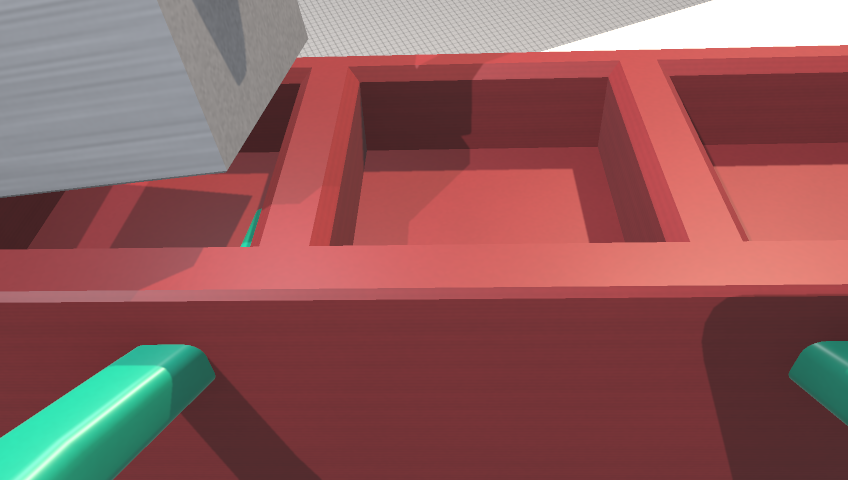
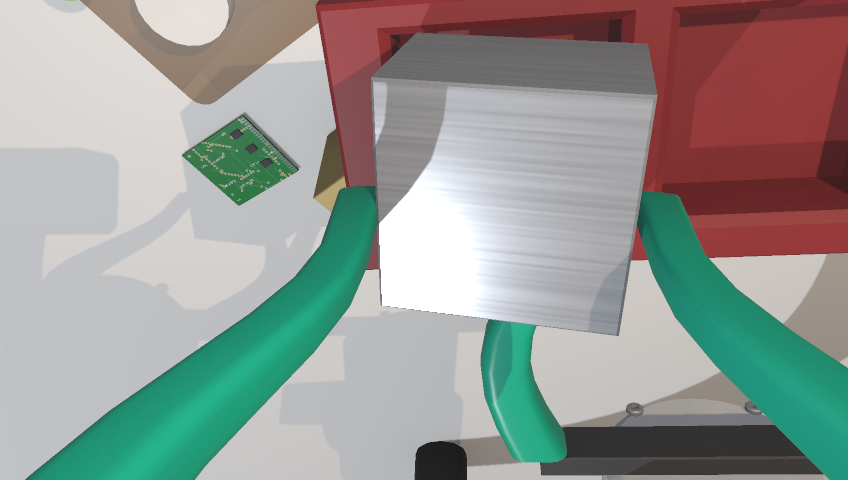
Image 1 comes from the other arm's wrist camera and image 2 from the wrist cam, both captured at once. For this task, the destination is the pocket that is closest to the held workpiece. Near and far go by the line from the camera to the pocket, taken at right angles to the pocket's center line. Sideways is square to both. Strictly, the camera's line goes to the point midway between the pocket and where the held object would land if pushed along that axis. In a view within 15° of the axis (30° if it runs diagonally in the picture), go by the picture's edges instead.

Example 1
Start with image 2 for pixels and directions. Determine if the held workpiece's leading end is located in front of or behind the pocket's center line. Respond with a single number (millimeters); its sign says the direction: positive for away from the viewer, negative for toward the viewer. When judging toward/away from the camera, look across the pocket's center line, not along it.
-0.4
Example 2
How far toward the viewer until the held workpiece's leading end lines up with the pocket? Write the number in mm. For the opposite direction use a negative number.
-0.4
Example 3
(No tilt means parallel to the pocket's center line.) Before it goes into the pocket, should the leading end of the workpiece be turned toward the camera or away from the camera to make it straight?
toward
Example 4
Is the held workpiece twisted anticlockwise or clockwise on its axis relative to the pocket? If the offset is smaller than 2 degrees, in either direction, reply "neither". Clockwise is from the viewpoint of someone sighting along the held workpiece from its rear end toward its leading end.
clockwise
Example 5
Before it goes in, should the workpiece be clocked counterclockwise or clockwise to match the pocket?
counterclockwise
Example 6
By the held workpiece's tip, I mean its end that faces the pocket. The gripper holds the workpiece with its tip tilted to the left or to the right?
The tip is tilted to the right.
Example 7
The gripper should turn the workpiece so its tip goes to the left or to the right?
So the tip goes to the left.
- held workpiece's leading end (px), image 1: (145, 114)
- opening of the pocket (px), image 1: (136, 144)
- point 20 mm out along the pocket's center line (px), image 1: (90, 17)
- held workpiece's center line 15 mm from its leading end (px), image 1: (98, 14)
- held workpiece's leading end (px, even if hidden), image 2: (521, 144)
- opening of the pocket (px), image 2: (507, 137)
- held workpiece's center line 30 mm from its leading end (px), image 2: (501, 214)
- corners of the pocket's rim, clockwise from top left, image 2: (388, 38), (624, 22), (611, 223), (411, 232)
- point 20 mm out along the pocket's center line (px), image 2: (511, 186)
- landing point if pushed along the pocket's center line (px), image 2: (520, 134)
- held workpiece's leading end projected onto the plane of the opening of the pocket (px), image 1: (154, 142)
